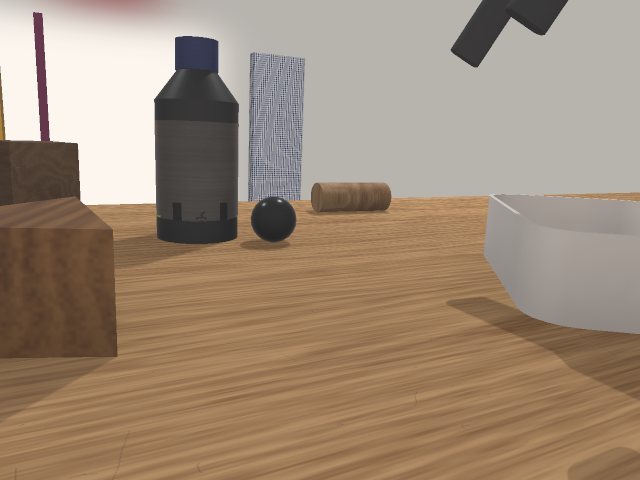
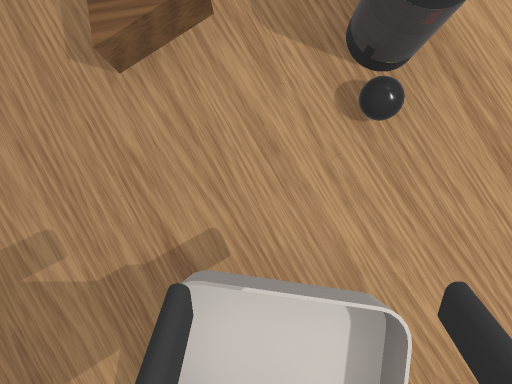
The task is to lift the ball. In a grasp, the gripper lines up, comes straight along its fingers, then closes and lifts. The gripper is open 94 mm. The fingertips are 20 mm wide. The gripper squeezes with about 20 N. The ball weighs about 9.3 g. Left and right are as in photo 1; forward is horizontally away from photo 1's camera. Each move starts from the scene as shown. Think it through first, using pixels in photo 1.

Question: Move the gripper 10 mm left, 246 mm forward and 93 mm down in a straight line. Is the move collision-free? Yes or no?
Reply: Path of the gripper's tip: (488, 43) to (392, 184)
Height above the table: 122 mm to 28 mm
Nothing is in the way.
Answer: Yes

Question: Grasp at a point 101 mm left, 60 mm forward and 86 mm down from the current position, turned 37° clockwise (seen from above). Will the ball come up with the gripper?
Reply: Open fingertips: (240, 196) and (335, 188)
Their height above the table: 35 mm
Way in: clear.
Between the pads: nothing. They close 10 mm short of it.
Answer: No.
